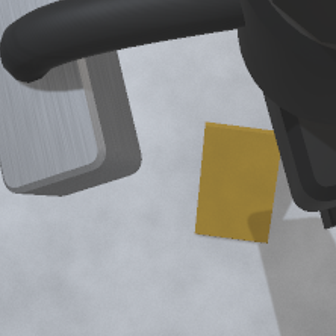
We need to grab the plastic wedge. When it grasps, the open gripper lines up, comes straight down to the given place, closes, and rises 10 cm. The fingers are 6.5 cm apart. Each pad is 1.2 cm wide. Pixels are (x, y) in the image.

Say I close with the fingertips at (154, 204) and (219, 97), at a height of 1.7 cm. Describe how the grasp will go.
It slips out as the fingers close.
